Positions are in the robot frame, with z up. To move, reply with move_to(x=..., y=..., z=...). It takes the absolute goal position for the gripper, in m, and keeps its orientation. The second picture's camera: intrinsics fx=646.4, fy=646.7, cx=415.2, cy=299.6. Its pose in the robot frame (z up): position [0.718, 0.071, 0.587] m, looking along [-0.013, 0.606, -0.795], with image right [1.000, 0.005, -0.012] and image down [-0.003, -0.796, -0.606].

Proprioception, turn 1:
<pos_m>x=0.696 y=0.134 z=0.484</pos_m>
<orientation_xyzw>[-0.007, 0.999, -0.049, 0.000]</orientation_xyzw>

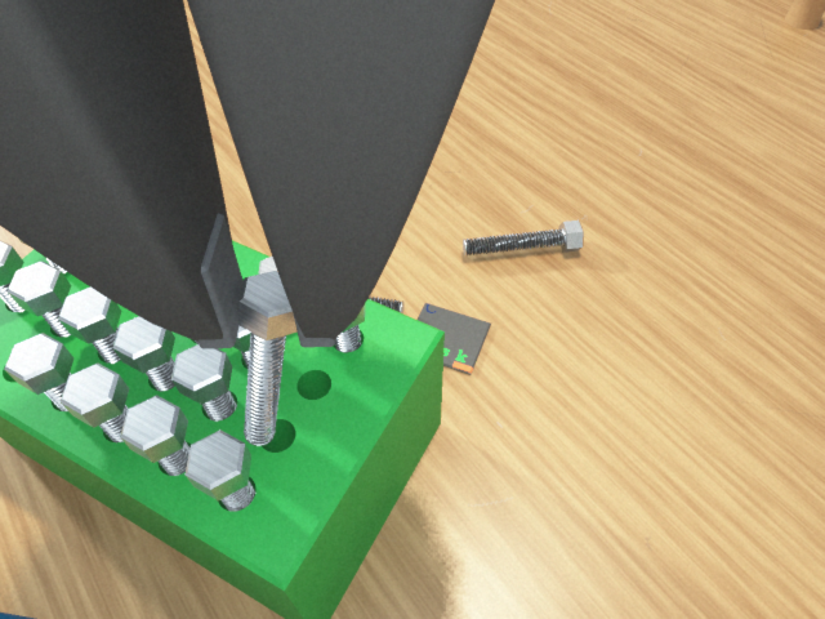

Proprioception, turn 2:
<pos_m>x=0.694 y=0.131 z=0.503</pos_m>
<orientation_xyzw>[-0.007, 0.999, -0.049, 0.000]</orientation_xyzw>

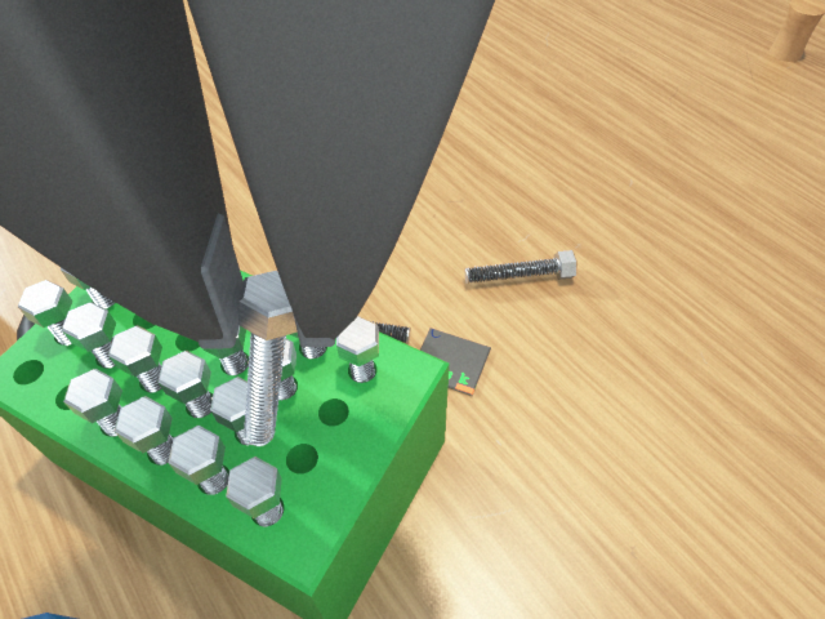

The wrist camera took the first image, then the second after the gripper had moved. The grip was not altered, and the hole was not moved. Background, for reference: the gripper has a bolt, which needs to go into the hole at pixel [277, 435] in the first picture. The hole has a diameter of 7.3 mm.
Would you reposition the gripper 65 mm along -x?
move_to(x=0.629, y=0.131, z=0.503)

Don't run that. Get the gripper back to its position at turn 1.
move_to(x=0.696, y=0.134, z=0.484)
